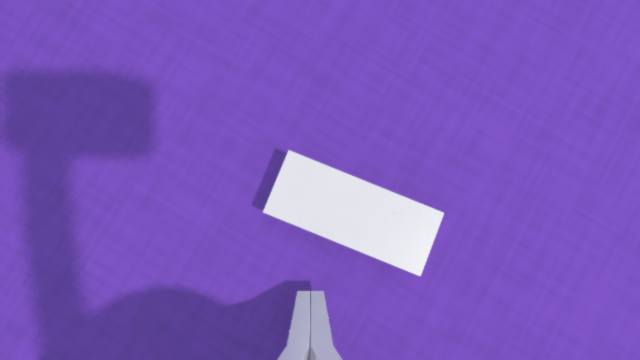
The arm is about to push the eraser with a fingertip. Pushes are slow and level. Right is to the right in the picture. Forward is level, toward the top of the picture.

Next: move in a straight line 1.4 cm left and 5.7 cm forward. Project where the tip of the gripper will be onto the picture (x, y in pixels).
(270, 146)

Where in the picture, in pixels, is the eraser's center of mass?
(352, 212)

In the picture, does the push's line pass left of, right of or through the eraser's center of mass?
Left of it

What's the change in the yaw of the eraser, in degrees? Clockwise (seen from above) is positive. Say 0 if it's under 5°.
33

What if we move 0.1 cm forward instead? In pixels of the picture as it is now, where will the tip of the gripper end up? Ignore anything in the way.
(310, 316)
